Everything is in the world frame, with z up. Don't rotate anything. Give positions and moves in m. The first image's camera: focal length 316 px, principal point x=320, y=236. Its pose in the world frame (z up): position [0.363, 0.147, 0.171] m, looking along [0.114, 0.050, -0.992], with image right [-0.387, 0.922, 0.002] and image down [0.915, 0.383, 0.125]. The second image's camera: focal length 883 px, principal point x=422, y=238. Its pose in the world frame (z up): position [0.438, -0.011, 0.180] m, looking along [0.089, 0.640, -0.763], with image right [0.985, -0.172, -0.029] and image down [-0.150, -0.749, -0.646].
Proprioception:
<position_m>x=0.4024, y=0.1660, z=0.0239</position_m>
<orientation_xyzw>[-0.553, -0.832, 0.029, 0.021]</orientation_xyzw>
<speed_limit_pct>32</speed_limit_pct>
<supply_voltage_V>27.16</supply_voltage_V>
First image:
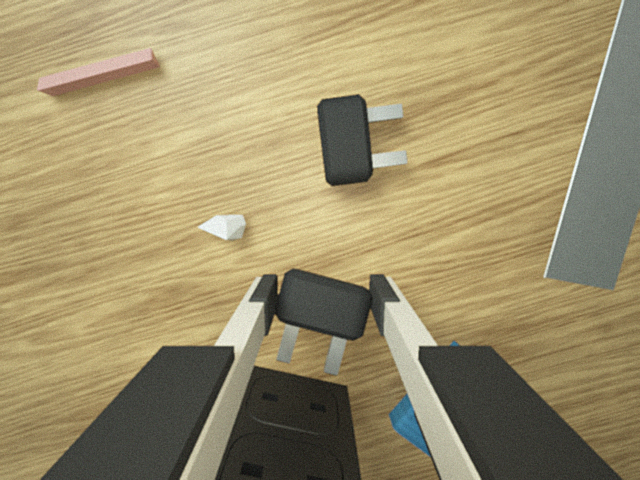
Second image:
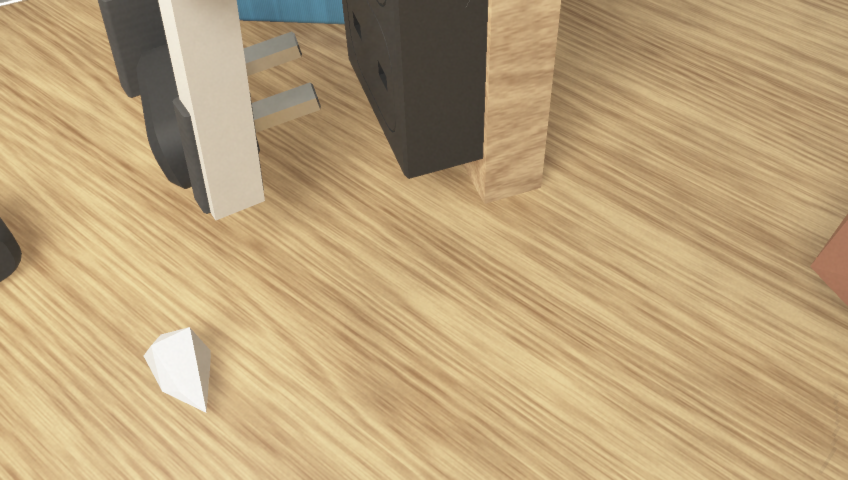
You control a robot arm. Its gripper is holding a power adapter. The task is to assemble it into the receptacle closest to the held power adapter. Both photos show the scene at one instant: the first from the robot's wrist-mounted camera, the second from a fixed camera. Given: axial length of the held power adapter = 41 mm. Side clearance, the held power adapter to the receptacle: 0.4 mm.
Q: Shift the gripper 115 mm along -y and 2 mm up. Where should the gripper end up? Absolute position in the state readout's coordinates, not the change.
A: x=0.4024, y=0.0510, z=0.0259
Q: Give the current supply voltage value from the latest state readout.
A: 27.16 V
